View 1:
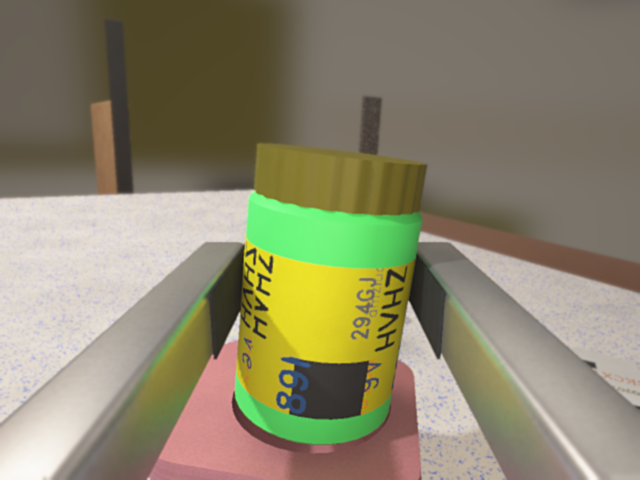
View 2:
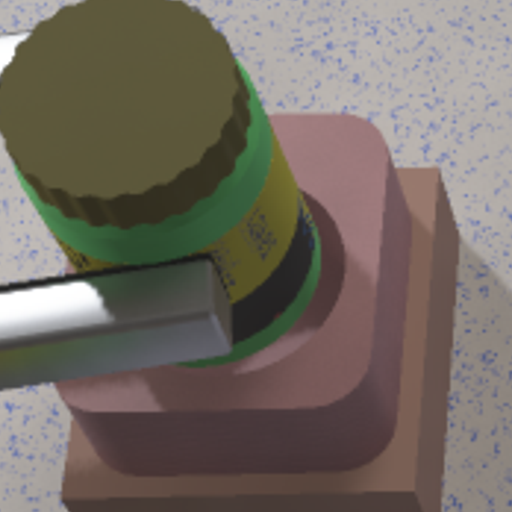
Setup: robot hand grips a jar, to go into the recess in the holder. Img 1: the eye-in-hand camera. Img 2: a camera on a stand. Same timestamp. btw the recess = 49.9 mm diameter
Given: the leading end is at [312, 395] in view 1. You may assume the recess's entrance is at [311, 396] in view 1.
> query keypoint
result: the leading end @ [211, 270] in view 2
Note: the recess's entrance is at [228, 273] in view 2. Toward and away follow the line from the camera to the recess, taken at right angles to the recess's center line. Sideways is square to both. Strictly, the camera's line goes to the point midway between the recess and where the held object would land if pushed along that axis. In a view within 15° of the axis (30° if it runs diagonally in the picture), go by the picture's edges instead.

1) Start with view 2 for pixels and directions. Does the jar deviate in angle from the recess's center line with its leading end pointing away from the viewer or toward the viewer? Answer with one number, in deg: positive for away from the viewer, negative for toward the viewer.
4
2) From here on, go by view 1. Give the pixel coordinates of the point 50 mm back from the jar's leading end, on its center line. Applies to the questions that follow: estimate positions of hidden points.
[331, 239]
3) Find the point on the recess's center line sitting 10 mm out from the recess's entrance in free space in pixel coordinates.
[313, 368]
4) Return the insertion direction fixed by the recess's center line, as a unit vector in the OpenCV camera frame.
[-0.05, 0.97, 0.25]
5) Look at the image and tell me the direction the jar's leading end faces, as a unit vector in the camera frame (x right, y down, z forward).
[-0.12, 0.96, 0.24]
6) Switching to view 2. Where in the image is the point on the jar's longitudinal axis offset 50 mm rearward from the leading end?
[149, 154]
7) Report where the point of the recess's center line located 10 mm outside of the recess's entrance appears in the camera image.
[217, 249]
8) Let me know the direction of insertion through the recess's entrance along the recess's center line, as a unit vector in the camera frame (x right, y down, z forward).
[0.01, 0.47, 0.88]
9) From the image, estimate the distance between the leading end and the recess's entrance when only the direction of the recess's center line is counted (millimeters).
3 mm
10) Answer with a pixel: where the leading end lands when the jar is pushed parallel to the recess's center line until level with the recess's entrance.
[213, 276]
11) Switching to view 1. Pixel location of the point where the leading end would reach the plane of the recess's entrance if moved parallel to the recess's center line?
[312, 402]
